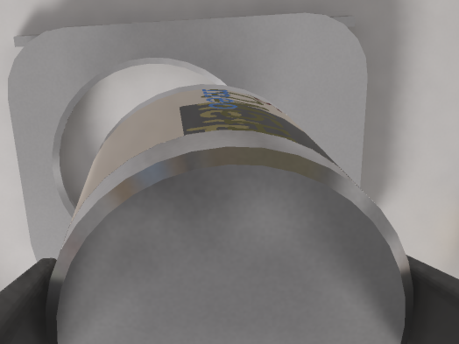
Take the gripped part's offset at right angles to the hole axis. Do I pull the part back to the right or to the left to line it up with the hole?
left
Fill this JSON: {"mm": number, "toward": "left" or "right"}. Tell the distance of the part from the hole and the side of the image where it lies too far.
{"mm": 12.0, "toward": "right"}
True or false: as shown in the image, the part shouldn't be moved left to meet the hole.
False
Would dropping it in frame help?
Yes
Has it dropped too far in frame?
No
